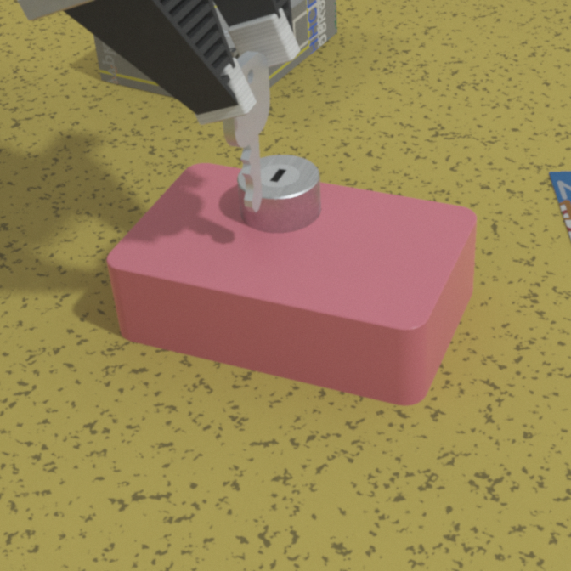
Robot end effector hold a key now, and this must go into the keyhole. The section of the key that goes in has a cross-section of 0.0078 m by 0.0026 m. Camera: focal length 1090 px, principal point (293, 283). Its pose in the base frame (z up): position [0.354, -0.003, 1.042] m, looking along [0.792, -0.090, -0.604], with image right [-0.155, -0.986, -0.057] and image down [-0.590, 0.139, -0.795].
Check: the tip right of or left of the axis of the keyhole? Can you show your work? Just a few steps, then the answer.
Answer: Tip at (253, 210), keyhole at (278, 175)
Gap along the axis ≈ 2.1 mm
Pushed straight in, it lands at (254, 215)
Its miss has a component of 27.3 px left
Scale that way ≈ 3.18 px/mm
Offset = 27.3 / 3.18 = 8.6 mm
=> left

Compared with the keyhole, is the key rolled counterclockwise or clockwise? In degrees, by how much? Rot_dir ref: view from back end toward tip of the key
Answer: 0 degrees

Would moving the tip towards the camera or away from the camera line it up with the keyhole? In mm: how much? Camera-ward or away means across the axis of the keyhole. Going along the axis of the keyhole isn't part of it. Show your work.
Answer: Tip at (253, 210), keyhole at (278, 175)
Gap along the axis ≈ 2.1 mm
Pushed straight in, it lands at (254, 215)
Its miss has a component of 38.2 px towards the camera
Scale that way ≈ 1.71 px/mm
Offset = 38.2 / 1.71 = 22.3 mm
=> away, 22.3 mm

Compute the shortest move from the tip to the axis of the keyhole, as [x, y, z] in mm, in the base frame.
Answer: [21.5, -10.6, 0.0]

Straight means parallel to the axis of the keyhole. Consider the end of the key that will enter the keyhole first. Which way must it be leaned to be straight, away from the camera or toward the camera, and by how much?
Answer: Away from the camera, 2°

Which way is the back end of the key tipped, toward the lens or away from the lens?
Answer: Away from the lens

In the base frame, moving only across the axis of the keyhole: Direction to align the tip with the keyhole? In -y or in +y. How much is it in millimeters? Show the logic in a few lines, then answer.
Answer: Move right ≈ 8.6 mm, along [-0.09, -1.00, 0.00]
Move away from the camera ≈ 22.4 mm, along [1.00, -0.09, 0.00]
y: 8.6 × -1.0 + 22.4 × -0.09 = -10.6 mm
=> -y, 10.6 mm

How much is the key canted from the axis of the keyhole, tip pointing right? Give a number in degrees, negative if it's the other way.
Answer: -1

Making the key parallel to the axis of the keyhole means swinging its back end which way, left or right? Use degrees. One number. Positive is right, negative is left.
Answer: -1

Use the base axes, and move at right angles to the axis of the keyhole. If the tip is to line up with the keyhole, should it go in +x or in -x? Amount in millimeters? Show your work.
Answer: Move right ≈ 8.6 mm, along [-0.09, -1.00, 0.00]
Move away from the camera ≈ 22.4 mm, along [1.00, -0.09, 0.00]
x: 8.6 × -0.09 + 22.4 × 1.0 = 21.6 mm
=> +x, 21.6 mm

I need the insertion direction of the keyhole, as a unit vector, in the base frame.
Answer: [0.00, 0.00, -1.00]
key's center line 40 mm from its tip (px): (245, 89)
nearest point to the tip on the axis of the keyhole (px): (277, 169)
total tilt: 3 degrees
